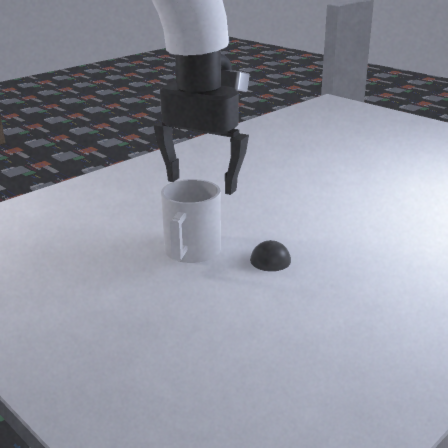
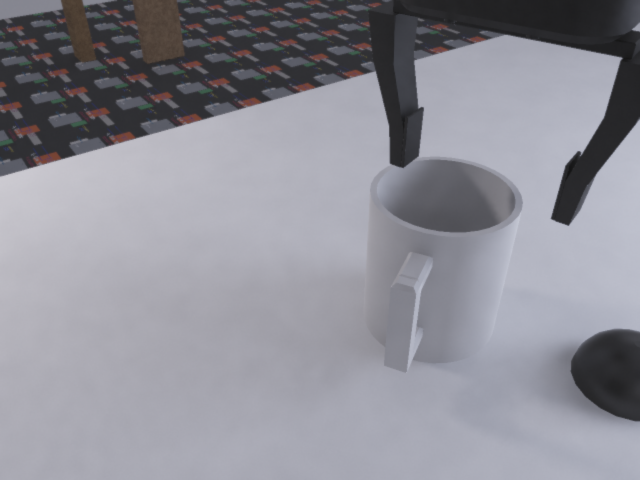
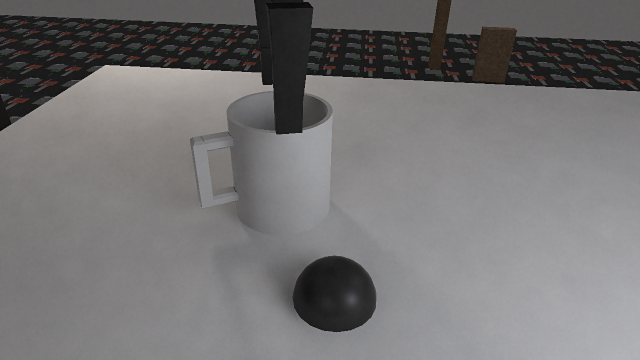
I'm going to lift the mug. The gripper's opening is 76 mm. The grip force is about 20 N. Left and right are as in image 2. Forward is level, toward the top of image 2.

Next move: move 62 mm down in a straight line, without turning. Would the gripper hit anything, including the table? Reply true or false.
true
